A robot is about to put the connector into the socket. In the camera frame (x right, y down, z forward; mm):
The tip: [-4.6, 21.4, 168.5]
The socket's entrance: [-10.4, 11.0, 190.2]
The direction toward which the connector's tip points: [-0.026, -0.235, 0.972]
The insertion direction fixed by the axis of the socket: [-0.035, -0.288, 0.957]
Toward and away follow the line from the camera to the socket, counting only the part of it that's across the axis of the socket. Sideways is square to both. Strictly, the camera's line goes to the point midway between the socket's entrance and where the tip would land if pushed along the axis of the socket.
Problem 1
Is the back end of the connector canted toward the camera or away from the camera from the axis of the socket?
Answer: Toward
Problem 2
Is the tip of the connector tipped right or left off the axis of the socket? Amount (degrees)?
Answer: Right, 1°
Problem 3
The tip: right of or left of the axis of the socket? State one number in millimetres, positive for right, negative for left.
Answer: 5.1
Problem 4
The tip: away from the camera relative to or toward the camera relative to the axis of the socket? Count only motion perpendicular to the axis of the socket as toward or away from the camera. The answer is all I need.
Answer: Away
